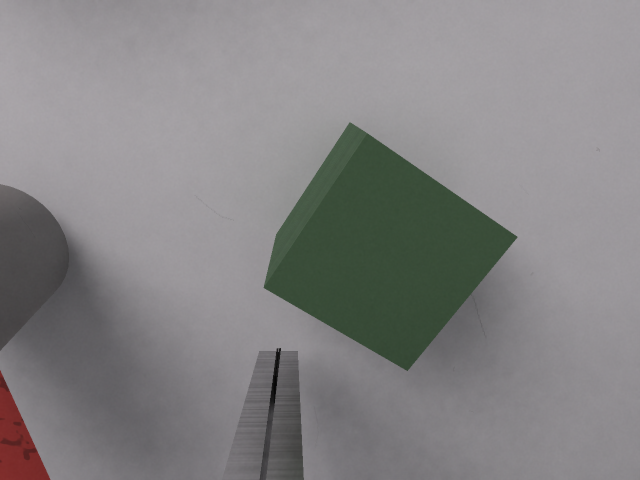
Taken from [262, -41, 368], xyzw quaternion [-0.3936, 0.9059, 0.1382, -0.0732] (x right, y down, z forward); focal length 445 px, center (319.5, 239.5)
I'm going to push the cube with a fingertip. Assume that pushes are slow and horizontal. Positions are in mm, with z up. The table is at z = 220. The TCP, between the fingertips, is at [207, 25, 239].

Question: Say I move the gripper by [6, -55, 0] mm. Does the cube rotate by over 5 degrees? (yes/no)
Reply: yes

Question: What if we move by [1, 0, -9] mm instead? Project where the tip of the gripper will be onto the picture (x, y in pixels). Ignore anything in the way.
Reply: [278, 346]

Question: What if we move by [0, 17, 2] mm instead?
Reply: [243, 396]
